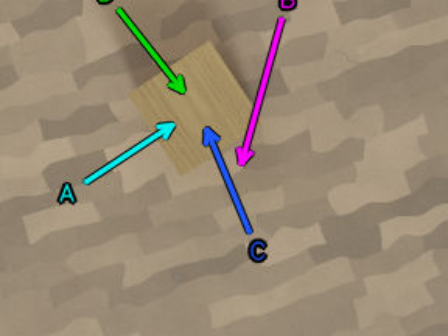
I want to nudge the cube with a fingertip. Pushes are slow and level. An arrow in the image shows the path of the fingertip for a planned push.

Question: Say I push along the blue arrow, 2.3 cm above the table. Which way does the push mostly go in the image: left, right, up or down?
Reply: up

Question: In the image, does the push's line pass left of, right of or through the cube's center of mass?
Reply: Through it

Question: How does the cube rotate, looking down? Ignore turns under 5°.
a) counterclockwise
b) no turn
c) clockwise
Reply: b
